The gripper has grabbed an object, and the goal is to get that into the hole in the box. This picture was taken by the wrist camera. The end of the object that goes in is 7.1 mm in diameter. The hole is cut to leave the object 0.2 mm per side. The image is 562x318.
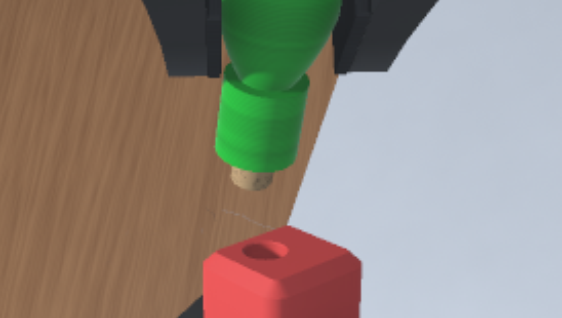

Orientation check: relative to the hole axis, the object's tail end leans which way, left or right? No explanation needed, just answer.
right
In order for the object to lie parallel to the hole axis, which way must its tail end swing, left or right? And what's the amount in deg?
7° left
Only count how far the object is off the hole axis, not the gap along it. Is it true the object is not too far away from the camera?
No
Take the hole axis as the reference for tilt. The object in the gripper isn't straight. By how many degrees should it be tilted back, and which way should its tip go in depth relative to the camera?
13°, tip toward the camera
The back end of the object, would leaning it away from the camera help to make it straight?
Yes
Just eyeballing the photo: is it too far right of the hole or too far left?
It's too far left.
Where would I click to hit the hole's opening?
(265, 250)
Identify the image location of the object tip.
(251, 179)
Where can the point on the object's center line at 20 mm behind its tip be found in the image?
(267, 75)
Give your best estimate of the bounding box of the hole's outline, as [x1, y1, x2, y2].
[243, 241, 286, 259]
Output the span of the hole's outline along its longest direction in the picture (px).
43
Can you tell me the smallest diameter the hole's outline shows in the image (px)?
18
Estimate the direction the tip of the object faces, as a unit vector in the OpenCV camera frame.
[-0.10, 0.81, 0.58]
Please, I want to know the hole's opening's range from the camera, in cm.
18.2 cm
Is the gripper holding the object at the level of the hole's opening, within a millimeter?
no
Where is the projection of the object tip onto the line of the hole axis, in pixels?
(265, 185)
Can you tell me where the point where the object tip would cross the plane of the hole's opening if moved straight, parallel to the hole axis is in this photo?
(251, 243)
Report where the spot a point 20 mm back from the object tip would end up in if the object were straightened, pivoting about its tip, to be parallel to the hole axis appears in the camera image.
(251, 64)
